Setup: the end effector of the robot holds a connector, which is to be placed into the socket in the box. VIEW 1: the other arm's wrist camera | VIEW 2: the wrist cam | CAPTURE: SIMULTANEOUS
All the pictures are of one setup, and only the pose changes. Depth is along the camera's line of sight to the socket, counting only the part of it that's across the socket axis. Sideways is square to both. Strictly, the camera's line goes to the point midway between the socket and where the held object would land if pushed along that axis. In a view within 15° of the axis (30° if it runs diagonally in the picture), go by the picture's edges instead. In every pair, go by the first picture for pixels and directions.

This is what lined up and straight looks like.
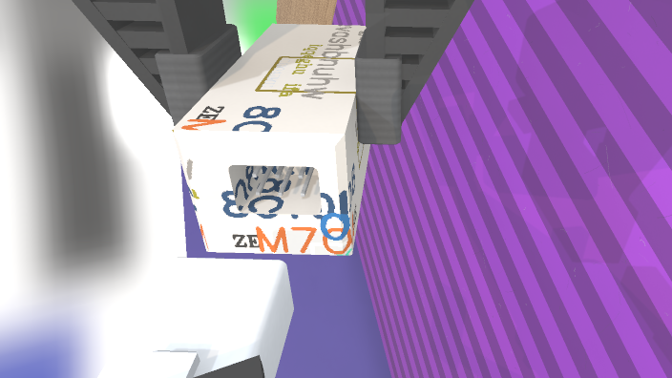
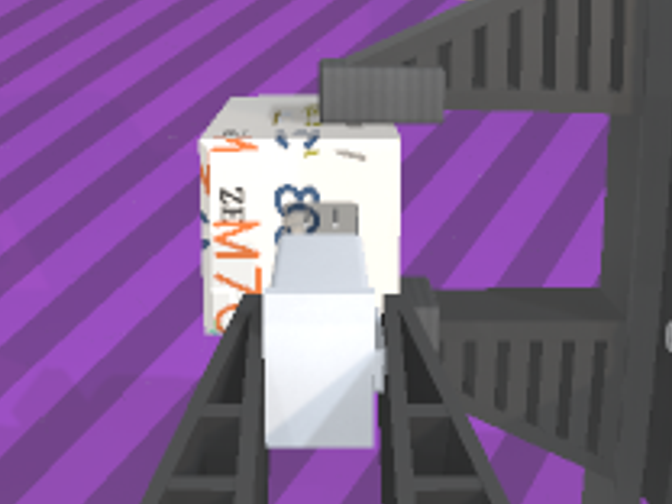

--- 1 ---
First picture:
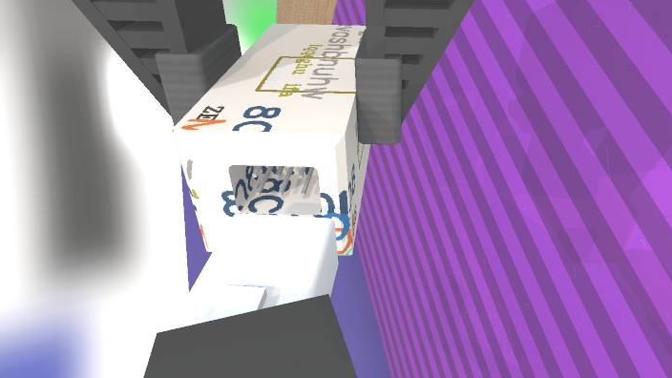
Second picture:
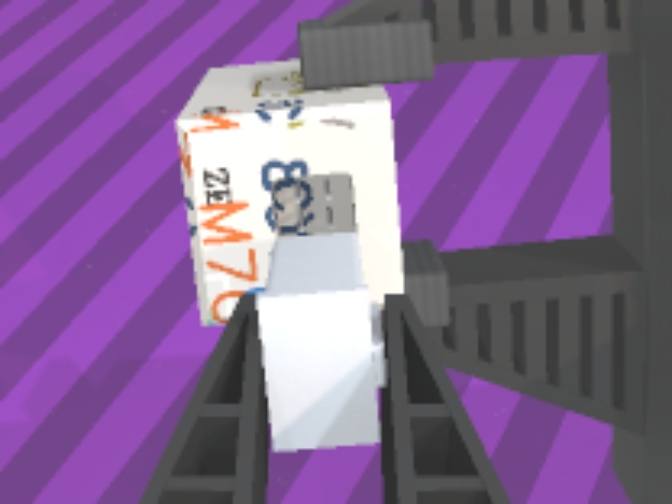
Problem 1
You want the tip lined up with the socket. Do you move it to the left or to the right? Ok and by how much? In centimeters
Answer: 0.5 cm left
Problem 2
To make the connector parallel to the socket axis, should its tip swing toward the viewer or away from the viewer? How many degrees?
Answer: 2° away
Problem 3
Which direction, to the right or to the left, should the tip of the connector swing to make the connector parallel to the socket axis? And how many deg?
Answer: 2° left
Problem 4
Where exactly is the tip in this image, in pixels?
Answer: [287, 240]
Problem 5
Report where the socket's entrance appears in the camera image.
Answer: [276, 190]

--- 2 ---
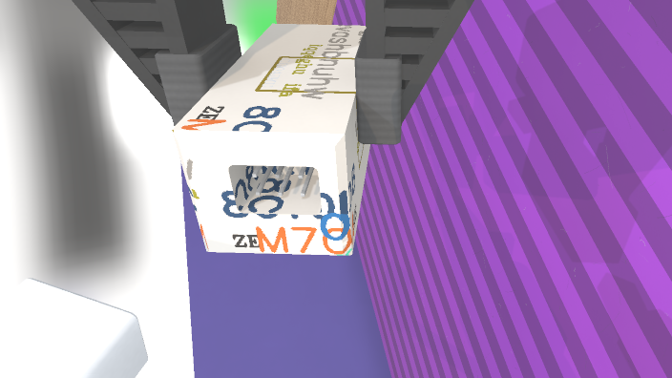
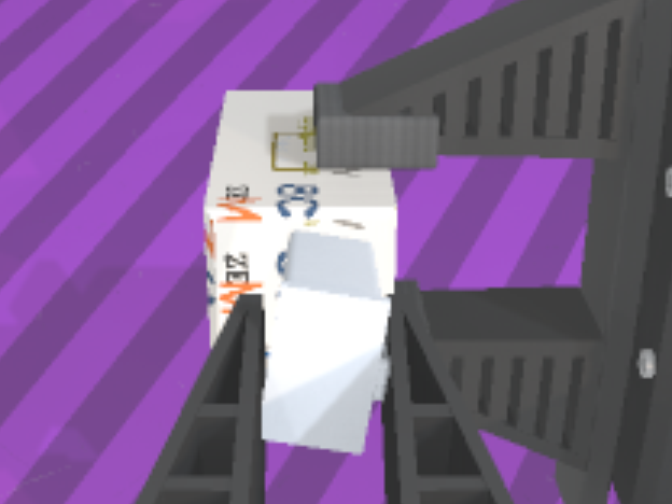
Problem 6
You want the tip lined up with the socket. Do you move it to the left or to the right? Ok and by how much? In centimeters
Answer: 1.4 cm right
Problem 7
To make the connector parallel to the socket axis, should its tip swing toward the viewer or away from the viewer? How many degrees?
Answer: 7° away
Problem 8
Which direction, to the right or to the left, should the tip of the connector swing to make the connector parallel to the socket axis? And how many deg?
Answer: 9° left
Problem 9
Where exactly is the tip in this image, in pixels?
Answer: [90, 319]
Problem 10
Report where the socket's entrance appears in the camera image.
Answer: [276, 190]

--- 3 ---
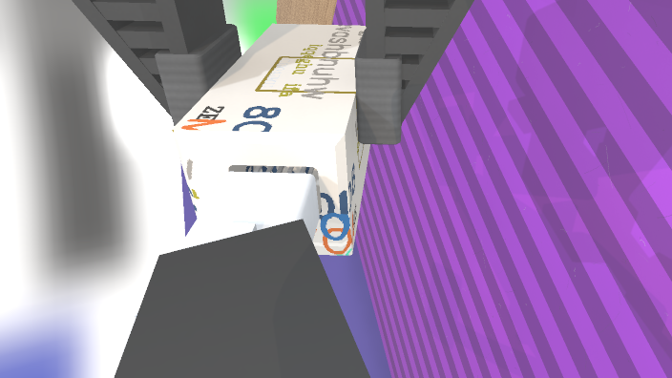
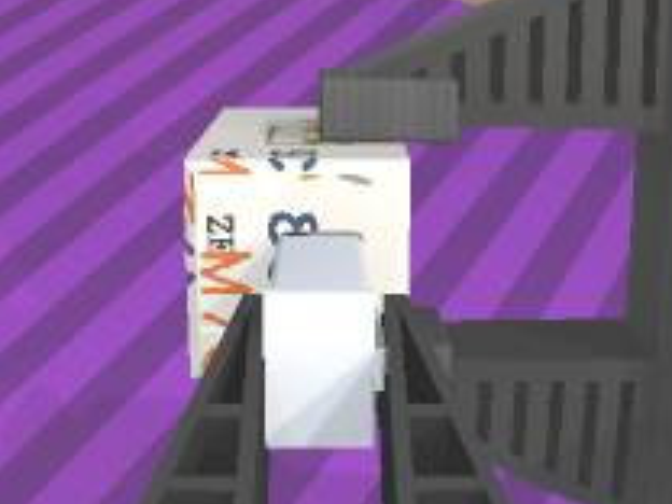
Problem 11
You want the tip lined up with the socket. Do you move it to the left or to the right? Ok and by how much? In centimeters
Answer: 0.0 cm
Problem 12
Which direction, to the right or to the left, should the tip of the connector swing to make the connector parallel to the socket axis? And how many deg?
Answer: 0°
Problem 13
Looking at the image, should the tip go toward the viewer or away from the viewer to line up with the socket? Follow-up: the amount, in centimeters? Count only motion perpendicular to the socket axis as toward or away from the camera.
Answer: 0.0 cm
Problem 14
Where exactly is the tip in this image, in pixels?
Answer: [274, 196]
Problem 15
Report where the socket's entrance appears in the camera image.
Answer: [276, 190]

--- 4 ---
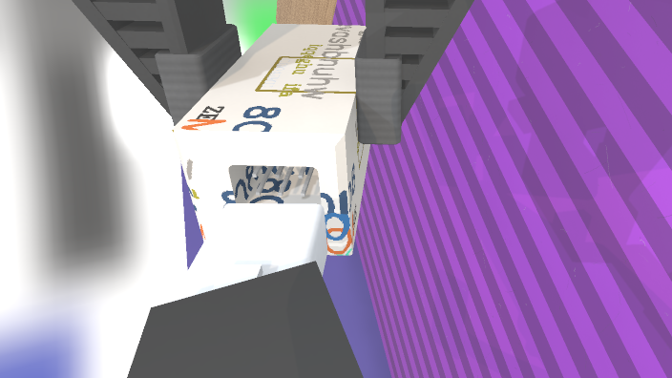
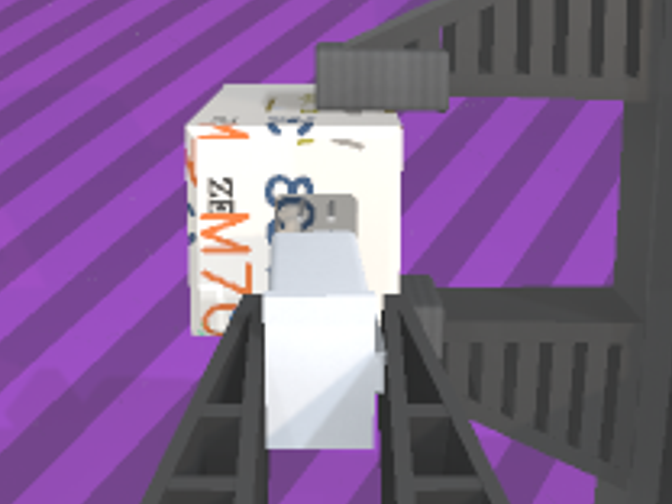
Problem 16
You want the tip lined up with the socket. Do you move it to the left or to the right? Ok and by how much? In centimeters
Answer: 0.3 cm left
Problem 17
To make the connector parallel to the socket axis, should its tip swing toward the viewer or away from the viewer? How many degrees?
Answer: 2° toward
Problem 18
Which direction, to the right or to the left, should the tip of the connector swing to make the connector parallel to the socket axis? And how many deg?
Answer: 0°
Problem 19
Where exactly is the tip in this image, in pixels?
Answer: [278, 229]
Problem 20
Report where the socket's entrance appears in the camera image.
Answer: [276, 190]
